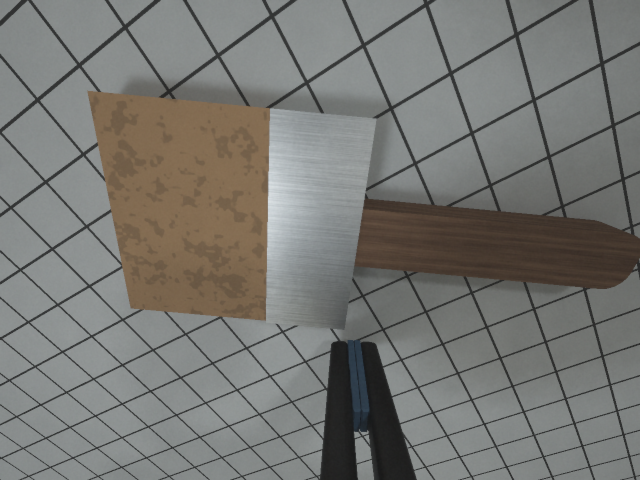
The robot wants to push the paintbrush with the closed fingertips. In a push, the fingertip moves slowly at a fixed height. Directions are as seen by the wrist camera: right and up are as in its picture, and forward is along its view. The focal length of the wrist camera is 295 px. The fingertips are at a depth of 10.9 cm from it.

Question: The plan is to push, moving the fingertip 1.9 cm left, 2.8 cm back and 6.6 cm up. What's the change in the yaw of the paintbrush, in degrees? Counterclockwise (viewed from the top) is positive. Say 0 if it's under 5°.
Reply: 0

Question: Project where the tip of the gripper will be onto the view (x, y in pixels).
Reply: (296, 145)

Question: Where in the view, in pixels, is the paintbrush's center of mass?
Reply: (318, 228)

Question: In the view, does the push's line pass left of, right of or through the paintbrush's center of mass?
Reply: Through it

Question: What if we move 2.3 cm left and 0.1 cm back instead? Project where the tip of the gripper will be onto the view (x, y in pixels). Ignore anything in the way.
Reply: (290, 350)
